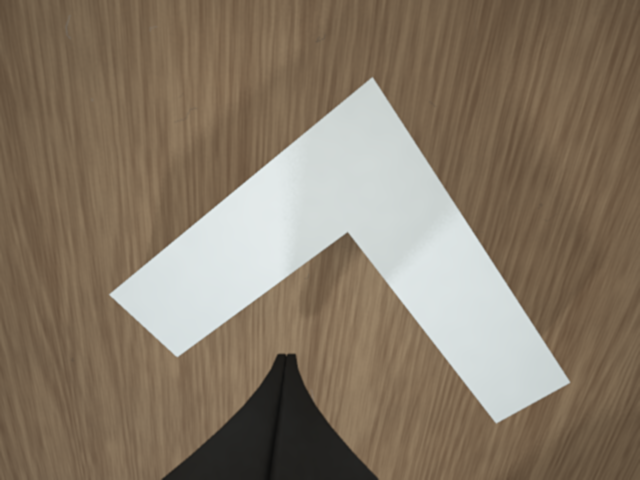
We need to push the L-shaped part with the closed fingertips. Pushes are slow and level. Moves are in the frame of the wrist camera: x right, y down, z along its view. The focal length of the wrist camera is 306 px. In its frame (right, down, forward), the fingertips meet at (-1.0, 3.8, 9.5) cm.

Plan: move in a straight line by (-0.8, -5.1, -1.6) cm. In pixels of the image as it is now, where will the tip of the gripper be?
(249, 186)

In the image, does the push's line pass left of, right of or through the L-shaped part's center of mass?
Left of it

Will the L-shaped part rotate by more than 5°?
Yes
